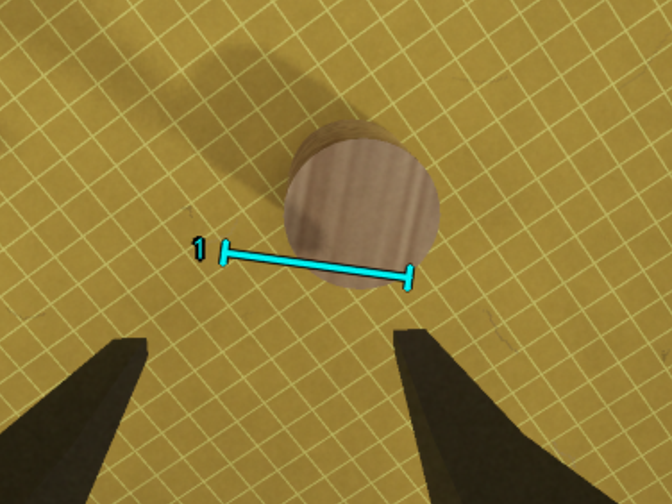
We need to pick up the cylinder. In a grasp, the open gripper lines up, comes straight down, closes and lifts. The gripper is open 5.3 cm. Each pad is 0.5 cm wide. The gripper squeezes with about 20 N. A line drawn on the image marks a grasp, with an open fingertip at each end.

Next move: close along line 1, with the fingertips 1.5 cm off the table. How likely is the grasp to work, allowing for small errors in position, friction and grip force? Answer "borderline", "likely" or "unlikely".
unlikely
